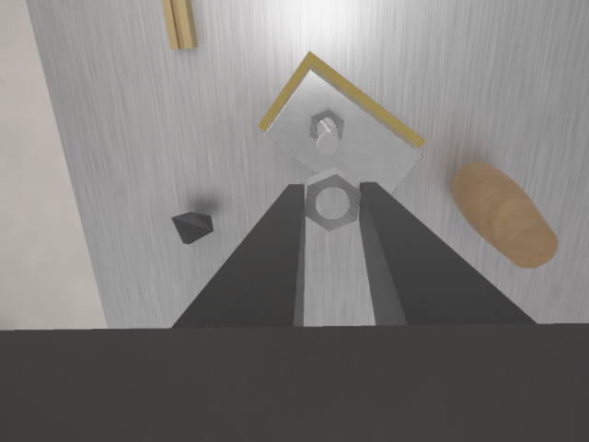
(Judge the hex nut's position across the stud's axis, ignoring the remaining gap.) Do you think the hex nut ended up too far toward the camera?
No
